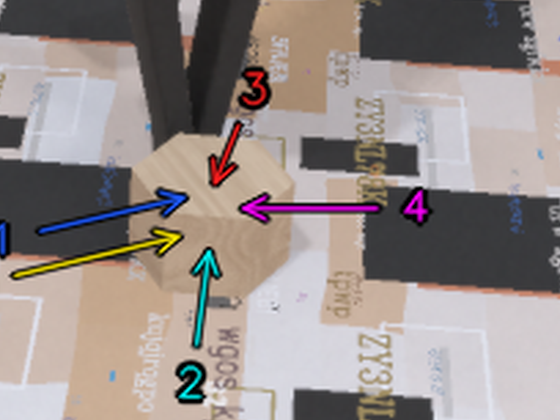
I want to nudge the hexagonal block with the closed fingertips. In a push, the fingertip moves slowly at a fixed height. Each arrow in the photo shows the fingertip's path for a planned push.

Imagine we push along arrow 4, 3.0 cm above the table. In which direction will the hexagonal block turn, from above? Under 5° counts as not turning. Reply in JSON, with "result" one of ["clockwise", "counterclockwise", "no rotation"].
{"result": "clockwise"}

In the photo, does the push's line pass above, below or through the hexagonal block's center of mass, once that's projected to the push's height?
Below it

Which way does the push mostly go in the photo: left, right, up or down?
left
